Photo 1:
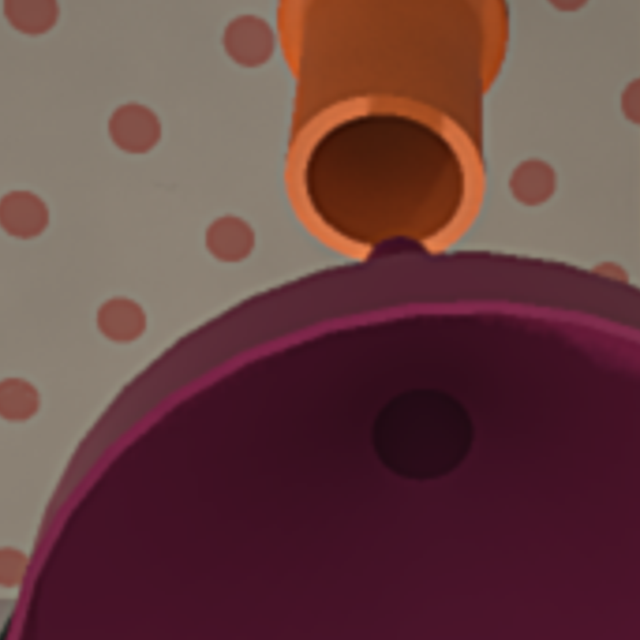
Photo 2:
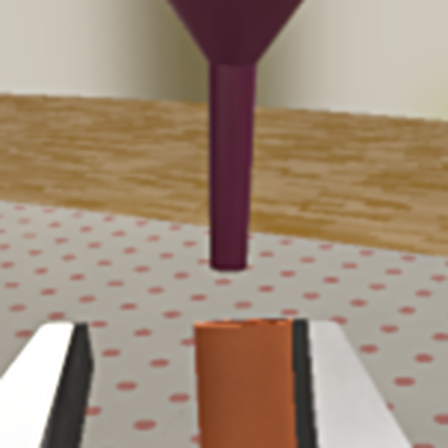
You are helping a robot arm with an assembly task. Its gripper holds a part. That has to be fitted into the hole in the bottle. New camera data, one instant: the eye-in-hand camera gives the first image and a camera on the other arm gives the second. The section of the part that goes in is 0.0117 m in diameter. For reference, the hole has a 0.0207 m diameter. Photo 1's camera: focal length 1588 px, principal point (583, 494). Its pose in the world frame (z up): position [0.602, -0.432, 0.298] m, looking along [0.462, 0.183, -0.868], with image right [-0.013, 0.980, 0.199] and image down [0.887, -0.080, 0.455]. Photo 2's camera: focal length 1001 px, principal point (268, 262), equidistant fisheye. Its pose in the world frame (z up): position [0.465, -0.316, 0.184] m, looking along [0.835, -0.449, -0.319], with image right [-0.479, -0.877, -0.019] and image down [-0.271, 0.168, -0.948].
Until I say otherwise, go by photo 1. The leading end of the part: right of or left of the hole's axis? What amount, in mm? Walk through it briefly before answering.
Tip at (400, 271), hole at (385, 183)
Gap along the axis ≈ 13.3 mm
Pushed straight in, it lands at (402, 210)
Its miss has a component of 18.7 px right
Scale that way ≈ 7.65 px/mm
Offset = 18.7 / 7.65 = 2.4 mm
=> right, 2.4 mm
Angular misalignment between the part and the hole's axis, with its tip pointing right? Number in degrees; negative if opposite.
-3
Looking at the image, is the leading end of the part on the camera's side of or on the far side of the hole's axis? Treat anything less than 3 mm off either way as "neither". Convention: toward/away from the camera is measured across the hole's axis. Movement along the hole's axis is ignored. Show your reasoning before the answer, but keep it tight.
Photo 1: tip at (400, 271), hole at (385, 183)
Photo 2: tip at (228, 266), hole at (246, 321)
Let g be the gap along the axis, d the offset away from photo 1's camera, and s the offset to the right in photo 1
s ≈ 2.4 mm
In photo 1 it looks 10.9 mm out along the axis: 0.56 g + 0.83 d - 0.01 s = 10.9
In photo 2 it looks 13.4 mm out along the axis: 1.0 g + 0.05 d - 0.02 s = 13.4
Solving: g = 13.2 mm, d = 4.2 mm
=> far side
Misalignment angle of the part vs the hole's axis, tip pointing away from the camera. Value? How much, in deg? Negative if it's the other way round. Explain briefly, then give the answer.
Tip at (400, 271)
50 mm back along its center line: (423, 438)
If it were straight, that would be at (388, 561)
The difference has a component of 106.7 px towards the camera
At about 6.92 px/mm, that's 106.7 / 6.92 = 15.4 mm
Its back end leans asin(15.4 / 50) = 18° that way, so its tip points away from the camera
=> 18
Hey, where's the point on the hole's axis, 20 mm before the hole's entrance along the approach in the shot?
(380, 276)
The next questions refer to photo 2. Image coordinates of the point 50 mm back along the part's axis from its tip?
(232, 59)
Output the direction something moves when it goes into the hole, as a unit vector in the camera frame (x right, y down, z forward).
[0.05, 1.00, -0.01]
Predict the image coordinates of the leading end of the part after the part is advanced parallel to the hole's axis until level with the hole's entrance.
(231, 321)
